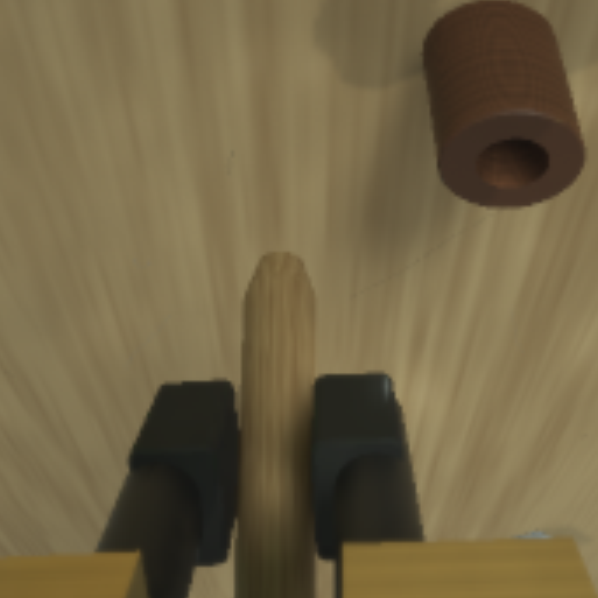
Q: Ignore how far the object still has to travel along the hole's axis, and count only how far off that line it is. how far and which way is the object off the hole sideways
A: 33.1 mm left
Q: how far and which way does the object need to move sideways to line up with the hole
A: 33.1 mm right
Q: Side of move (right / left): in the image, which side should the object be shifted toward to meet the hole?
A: Right
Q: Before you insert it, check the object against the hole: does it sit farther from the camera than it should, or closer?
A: Farther
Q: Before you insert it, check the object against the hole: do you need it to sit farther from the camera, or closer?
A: Closer
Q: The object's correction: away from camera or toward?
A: Toward the camera.
